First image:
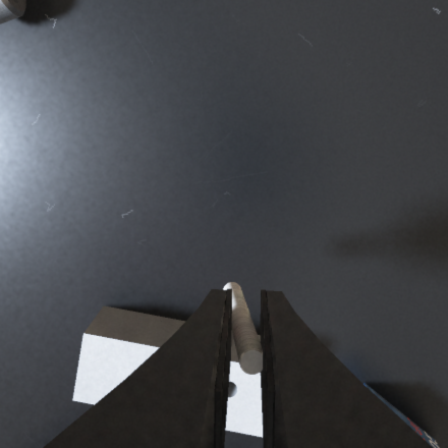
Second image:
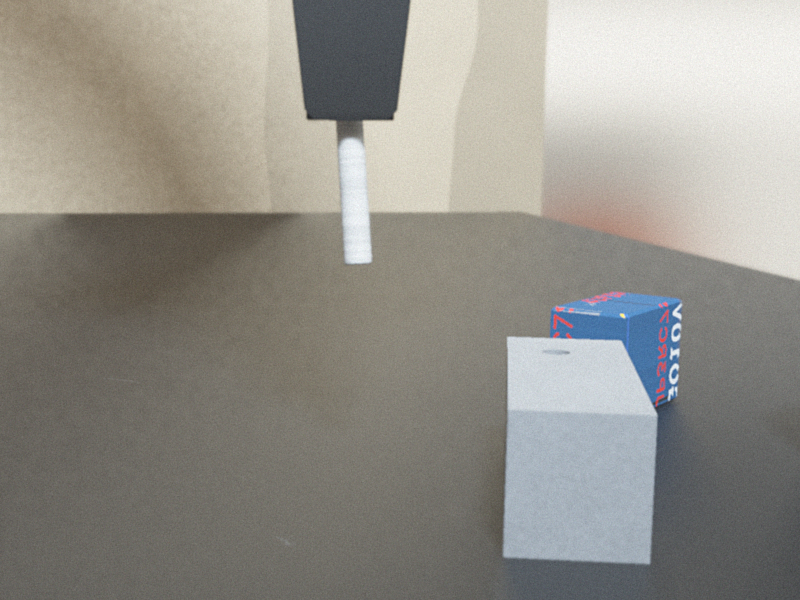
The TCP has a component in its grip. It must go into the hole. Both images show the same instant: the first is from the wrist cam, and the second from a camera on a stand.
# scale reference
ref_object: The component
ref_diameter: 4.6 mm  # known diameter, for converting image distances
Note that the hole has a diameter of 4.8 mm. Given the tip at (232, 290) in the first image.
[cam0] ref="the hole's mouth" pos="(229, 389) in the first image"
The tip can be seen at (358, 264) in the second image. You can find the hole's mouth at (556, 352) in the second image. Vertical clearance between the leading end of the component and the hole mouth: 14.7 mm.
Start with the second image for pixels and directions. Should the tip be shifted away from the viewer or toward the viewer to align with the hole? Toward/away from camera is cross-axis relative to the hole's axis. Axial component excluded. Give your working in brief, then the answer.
The second image: tip at (358, 264), hole at (556, 352)
The first image: tip at (232, 290), hole at (229, 389)
Let g be the gap along the axis, d the offset away from the second image's camera, and s the offset to the right in the second image
s ≈ -34.0 mm
In the second image it looks 13.3 mm out along the axis: 0.98 g + 0.19 d + 0.01 s = 13.3
In the first image it looks -1.0 mm across the axis (right is positive): 1.0 d - 0.07 s = -1.0
Solving: g = 14.6 mm, d = -3.4 mm
Final answer: away
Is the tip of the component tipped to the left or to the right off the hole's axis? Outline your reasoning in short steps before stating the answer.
Tip at (358, 264)
20 mm back along its center line: (350, 144)
If it were straight, that would be at (359, 144)
The difference has a component of 10.1 px to the left
At about 5.99 px/mm, that's 10.1 / 5.99 = 1.7 mm
Its tail end leans asin(1.7 / 20) = 5° that way, so its tip points to the right
Final answer: right
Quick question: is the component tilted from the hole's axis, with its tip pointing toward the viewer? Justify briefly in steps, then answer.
If it were straight, the component would be seen about 83° from end-on
It's seen about 89° from end-on
Its tail end leans 89 - 83 = 6° away from the viewer, so its tip points toward the viewer
Final answer: yes
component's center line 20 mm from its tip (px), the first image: (239, 315)
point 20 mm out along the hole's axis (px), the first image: (226, 431)
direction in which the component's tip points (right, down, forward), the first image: [-0.07, 0.00, 1.00]
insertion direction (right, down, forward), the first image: [0.04, -0.07, 1.00]
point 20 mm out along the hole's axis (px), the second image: (560, 235)
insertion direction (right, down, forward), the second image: [-0.02, 0.99, 0.15]
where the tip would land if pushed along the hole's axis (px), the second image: (356, 350)
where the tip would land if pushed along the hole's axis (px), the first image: (233, 272)
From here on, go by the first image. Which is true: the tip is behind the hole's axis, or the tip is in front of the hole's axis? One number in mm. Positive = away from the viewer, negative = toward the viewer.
-34.1
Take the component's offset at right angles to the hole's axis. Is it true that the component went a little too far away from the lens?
No
